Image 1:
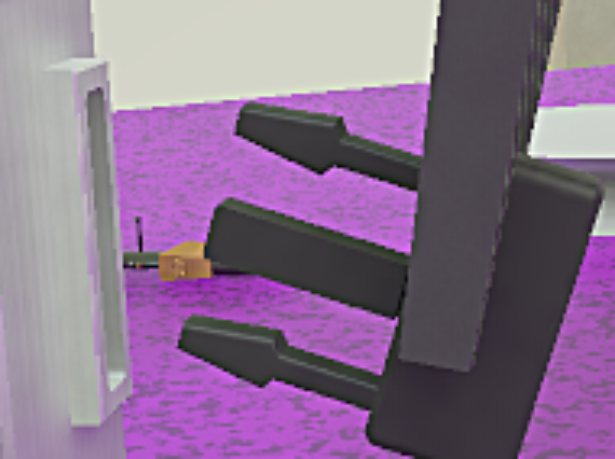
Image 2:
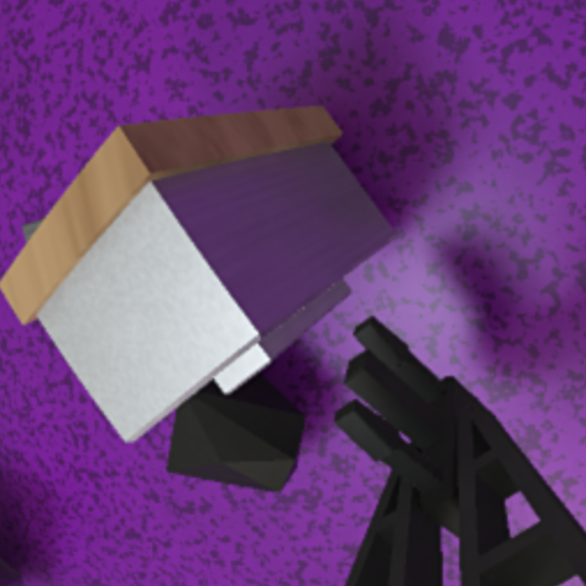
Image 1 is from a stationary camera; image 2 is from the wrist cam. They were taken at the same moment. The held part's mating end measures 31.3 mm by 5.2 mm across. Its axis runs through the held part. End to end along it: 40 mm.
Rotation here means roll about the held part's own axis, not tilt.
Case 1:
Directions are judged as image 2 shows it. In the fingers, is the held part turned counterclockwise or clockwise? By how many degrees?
clockwise, 8°
